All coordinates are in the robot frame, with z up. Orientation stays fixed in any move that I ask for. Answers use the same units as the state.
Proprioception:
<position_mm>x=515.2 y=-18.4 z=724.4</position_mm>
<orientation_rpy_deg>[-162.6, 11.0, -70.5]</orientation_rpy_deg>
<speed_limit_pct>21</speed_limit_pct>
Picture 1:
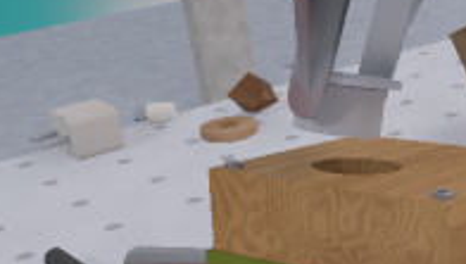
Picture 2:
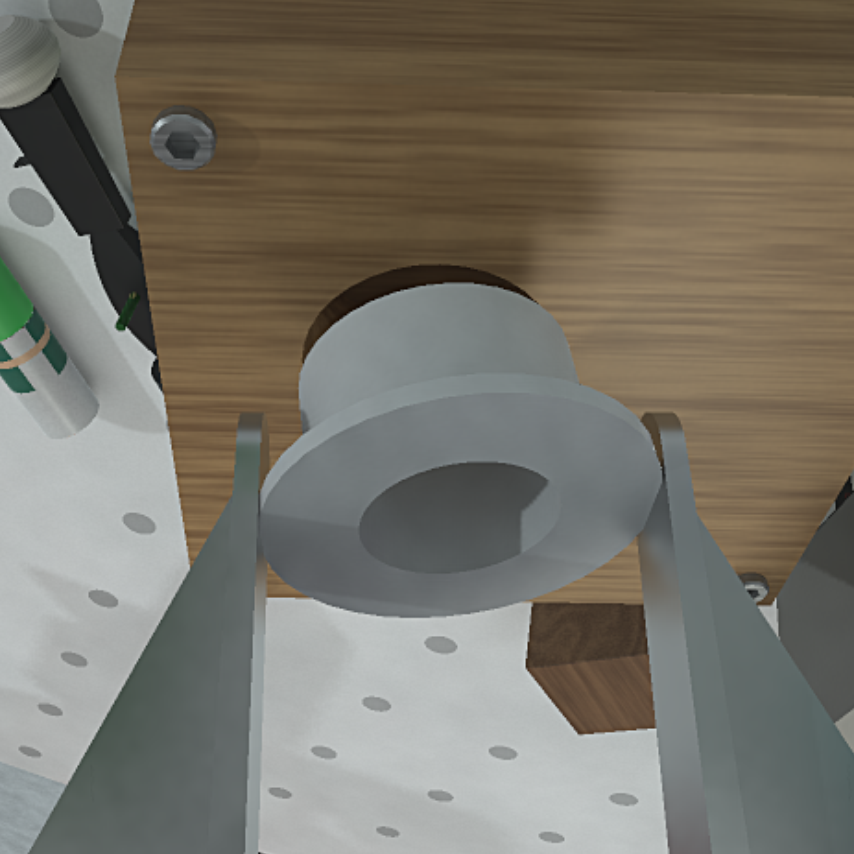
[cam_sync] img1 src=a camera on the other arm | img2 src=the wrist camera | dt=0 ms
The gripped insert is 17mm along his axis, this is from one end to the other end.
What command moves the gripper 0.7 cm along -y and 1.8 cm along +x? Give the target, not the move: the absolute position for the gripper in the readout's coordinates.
x=533.2 y=-25.4 z=724.4
